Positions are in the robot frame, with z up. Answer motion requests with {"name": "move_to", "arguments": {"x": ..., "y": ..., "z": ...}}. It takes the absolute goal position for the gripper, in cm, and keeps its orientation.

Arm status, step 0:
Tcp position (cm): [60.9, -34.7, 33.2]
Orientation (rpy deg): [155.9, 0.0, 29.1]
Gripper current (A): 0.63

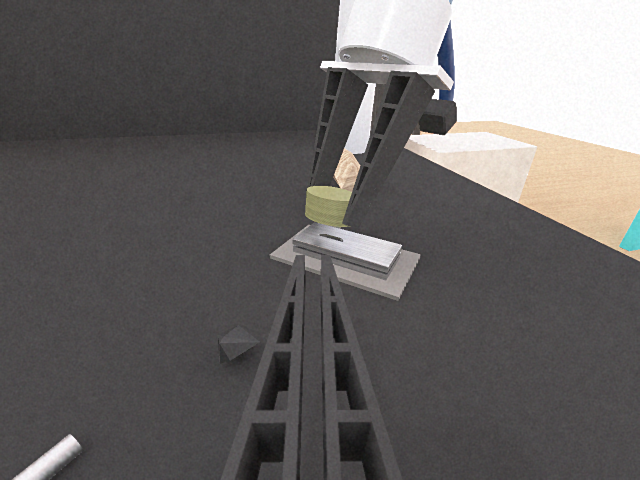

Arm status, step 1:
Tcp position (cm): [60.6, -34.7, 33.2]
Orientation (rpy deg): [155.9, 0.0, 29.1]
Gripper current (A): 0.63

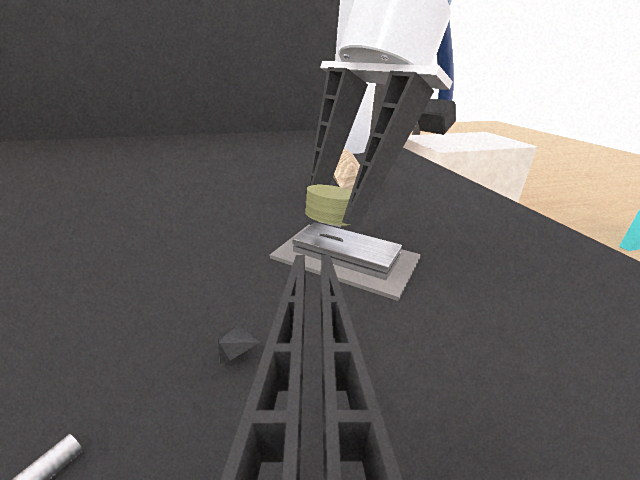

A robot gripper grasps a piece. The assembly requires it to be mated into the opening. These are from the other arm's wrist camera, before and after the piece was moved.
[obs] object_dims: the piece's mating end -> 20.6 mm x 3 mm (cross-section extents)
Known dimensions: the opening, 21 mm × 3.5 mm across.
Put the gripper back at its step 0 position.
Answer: {"name": "move_to", "arguments": {"x": 60.9, "y": -34.7, "z": 33.2}}
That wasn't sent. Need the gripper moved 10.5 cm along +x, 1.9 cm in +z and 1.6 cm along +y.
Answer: {"name": "move_to", "arguments": {"x": 71.1, "y": -33.1, "z": 35.1}}
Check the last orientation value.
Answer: [155.9, 0.0, 29.1]
